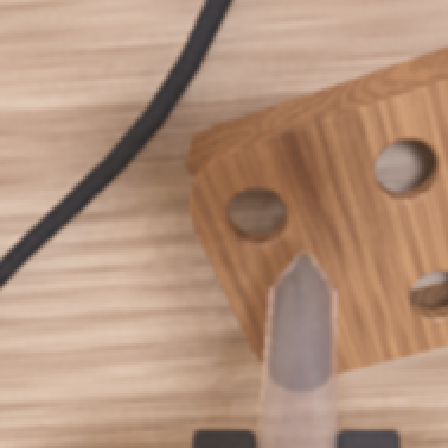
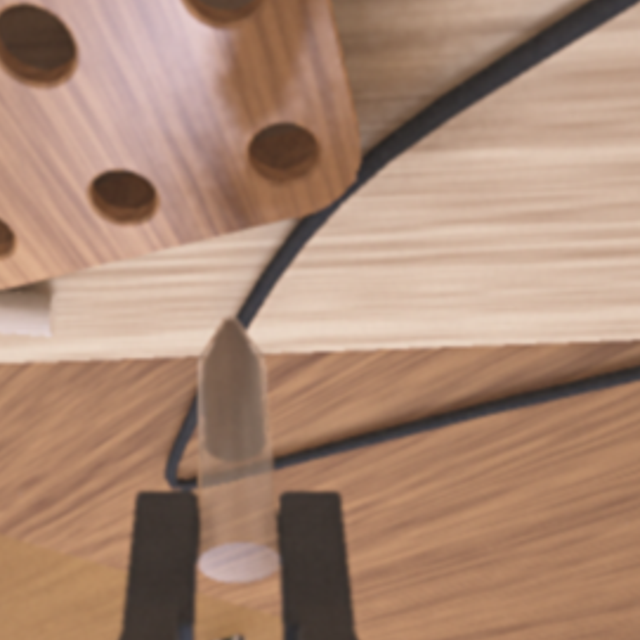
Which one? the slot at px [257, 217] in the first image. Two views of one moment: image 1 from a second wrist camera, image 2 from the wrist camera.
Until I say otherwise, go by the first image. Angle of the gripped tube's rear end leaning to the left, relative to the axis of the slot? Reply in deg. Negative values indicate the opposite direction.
2
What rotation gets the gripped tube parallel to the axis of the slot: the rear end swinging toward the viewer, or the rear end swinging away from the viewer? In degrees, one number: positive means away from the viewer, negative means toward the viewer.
-8
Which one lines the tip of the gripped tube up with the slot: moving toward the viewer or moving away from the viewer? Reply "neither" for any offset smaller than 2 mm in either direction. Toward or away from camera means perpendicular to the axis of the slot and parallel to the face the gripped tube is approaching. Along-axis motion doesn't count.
away
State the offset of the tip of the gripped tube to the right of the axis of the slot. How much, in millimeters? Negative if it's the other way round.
11.0
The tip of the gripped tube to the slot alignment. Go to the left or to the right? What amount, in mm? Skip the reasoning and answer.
left, 11.0 mm
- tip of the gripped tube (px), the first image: (305, 257)
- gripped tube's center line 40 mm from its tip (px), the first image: (298, 407)
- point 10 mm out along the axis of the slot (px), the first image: (256, 237)
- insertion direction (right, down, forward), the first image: [-0.01, -0.66, 0.75]
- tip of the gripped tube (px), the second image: (229, 321)
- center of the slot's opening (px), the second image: (283, 155)
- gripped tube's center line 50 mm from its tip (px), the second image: (238, 529)
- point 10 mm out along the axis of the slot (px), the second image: (284, 187)
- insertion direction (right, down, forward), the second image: [0.01, -0.87, 0.50]
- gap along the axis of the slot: 37.0 mm
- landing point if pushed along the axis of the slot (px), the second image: (231, 196)
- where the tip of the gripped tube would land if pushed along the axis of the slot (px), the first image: (302, 175)
